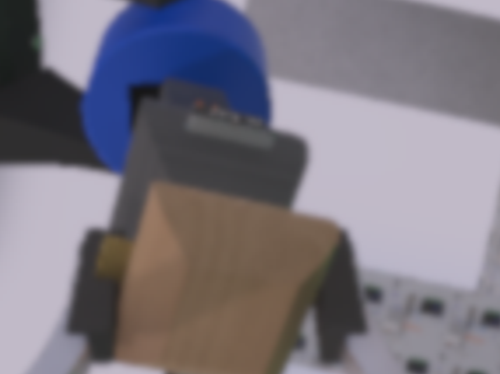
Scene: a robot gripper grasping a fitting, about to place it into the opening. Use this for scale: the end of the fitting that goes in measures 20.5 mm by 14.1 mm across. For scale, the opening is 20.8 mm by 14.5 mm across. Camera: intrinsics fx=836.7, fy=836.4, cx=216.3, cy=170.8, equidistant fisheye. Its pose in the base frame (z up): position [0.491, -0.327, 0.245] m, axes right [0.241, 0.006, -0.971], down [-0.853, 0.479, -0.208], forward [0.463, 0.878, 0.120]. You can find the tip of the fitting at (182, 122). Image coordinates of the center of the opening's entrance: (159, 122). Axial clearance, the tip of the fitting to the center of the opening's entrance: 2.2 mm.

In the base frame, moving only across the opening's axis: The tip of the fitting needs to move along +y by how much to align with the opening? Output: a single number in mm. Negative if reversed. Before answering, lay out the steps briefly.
Move right ≈ -5.4 mm, along [0.19, 0.10, -0.98]
Move farther from the camera ≈ 1.8 mm, along [-0.50, 0.87, 0.00]
y: -5.4 × 0.1 + 1.8 × 0.87 = 1.0 mm
Answer: 1.0

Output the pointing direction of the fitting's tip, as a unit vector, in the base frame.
[0.74, 0.60, 0.31]

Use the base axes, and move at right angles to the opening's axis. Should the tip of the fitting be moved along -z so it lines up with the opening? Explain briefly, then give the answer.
Move right ≈ -5.4 mm, along [0.19, 0.10, -0.98]
Move farther from the camera ≈ 1.8 mm, along [-0.50, 0.87, 0.00]
z: -5.4 × -0.98 + 1.8 × 0.0 = 5.3 mm
Answer: no

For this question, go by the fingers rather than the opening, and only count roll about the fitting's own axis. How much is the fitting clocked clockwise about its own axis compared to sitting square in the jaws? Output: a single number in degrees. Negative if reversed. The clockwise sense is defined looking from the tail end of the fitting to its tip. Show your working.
Across its tip, its midline runs from (155, 115) to (209, 128)
Square in the fingers, that would run from (154, 123) to (211, 121)
So it's rolled about 16° clockwise
Answer: 16

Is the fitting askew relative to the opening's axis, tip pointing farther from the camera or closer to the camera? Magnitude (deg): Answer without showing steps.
9 degrees farther

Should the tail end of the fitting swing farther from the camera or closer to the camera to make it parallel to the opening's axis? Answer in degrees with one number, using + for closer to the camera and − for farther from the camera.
-9

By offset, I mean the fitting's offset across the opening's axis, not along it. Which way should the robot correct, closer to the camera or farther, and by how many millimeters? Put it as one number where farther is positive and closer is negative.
+1.8 mm

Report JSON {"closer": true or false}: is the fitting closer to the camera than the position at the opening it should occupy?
{"closer": true}

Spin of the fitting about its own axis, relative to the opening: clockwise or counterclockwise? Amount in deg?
17 degrees clockwise

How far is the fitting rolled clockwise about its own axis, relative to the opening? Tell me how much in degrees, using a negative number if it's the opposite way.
17

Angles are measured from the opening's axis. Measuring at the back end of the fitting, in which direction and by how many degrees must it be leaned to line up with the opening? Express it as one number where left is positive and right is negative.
+6°

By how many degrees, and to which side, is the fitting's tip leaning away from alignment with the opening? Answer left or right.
6 degrees, left

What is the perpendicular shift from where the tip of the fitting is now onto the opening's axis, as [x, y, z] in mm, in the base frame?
[-1.9, 1.0, 5.3]

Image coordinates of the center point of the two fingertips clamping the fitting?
(216, 245)

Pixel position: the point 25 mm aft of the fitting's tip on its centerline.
(192, 165)

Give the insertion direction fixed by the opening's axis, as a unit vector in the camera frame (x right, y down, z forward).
[0.00, -0.53, 0.85]

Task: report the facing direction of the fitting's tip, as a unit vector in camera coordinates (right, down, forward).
[-0.12, -0.41, 0.91]

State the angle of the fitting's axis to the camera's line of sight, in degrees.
21

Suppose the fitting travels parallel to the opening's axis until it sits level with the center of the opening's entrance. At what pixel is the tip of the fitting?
(183, 117)
